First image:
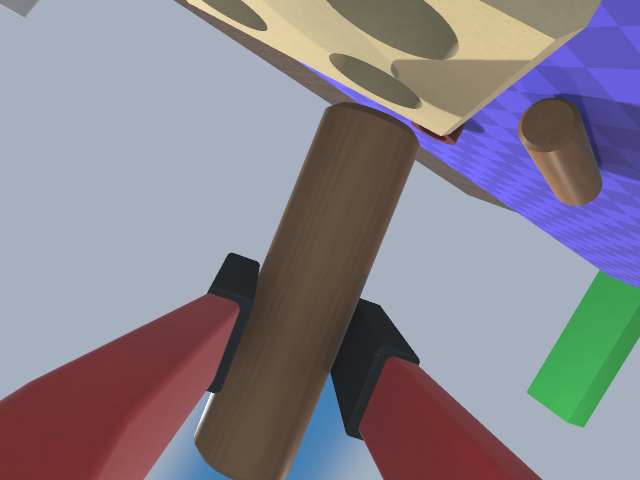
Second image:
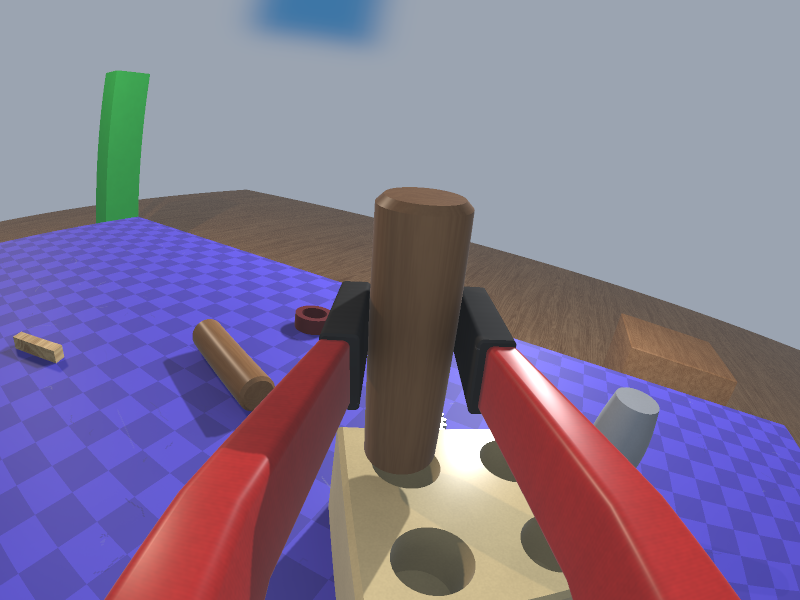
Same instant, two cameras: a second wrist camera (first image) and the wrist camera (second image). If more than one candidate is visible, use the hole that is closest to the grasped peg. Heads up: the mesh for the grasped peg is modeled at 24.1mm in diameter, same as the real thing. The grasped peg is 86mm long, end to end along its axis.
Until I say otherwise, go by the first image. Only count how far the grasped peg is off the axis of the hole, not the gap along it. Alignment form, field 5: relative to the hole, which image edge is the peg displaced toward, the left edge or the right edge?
Right edge
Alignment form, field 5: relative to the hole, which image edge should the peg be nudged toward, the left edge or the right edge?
Left edge
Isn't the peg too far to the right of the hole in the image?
Yes
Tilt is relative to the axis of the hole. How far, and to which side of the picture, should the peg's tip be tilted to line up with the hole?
6° to the right
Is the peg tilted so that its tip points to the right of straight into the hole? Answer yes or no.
no
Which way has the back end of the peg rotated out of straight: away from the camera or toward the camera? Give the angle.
Toward the camera, 6°
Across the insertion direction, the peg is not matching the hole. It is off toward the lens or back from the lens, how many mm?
Toward the lens, 3 mm.
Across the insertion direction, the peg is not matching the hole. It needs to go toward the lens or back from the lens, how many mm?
Back from the lens, 3 mm.
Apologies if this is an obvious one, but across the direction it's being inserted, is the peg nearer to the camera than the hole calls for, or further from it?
nearer
